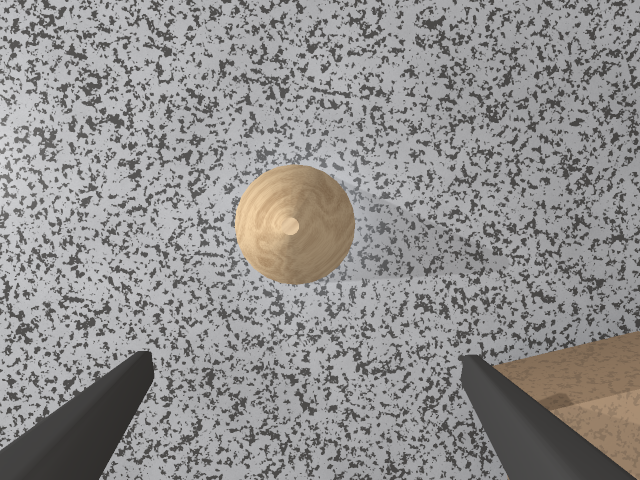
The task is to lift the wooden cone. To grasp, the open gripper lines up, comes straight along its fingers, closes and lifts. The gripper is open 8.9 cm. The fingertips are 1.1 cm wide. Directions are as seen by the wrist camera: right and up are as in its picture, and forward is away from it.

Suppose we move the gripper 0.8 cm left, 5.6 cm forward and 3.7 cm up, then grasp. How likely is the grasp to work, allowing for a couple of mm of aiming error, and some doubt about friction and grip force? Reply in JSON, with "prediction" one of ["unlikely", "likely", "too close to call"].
{"prediction": "too close to call"}

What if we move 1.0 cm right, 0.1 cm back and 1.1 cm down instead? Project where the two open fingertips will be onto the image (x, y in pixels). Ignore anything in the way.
(188, 404) and (499, 406)

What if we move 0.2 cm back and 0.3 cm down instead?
(149, 378) and (464, 381)

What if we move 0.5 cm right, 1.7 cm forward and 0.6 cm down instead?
(190, 366) and (456, 368)

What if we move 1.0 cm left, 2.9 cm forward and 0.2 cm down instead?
(159, 344) and (404, 347)

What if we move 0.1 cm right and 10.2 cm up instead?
(156, 5) and (466, 15)

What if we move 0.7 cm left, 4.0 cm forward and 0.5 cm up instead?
(179, 317) and (405, 320)

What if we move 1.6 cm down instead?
(153, 422) and (462, 424)

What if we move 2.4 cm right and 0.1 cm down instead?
(237, 368) and (544, 371)
